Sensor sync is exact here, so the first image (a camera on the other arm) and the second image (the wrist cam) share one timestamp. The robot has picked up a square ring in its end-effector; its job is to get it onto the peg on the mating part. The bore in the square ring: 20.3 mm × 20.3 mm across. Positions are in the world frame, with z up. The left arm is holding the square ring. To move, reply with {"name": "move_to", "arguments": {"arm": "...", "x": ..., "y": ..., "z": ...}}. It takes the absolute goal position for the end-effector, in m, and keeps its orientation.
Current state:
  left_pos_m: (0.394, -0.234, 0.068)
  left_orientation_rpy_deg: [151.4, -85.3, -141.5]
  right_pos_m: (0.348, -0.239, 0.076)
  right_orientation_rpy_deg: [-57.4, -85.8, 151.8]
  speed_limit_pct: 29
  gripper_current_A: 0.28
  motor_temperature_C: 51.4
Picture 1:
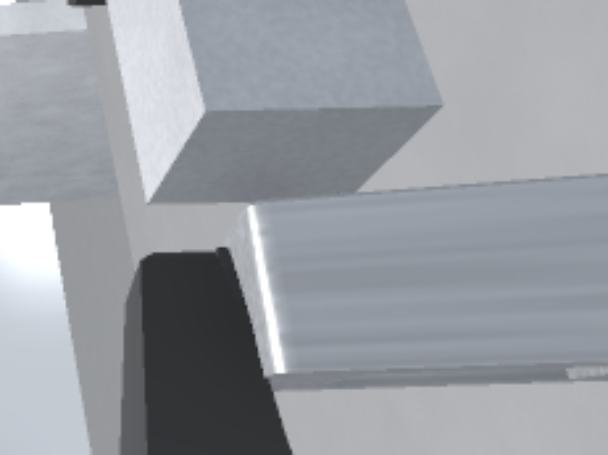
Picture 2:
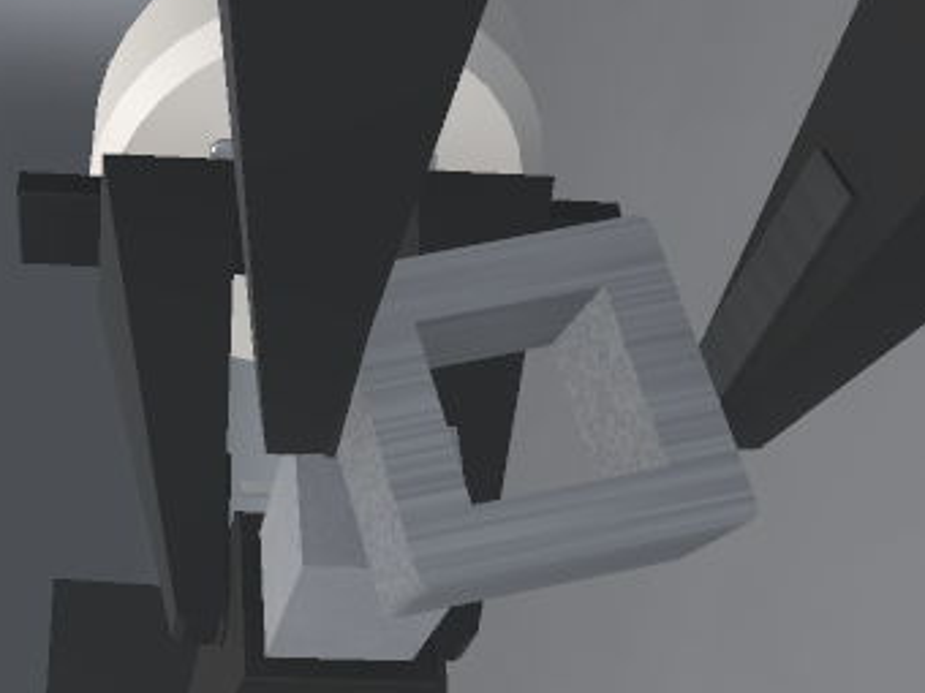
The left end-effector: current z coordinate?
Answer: 0.068
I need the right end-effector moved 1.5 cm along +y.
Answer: {"name": "move_to", "arguments": {"arm": "right", "x": 0.348, "y": -0.224, "z": 0.076}}
